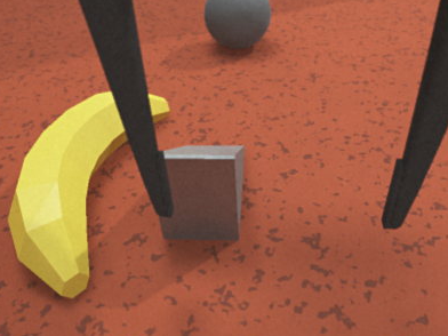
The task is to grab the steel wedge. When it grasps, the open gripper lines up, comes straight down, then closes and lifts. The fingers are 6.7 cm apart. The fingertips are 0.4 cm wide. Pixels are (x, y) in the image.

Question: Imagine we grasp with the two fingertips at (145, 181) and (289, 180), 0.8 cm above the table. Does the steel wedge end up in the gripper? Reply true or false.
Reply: true
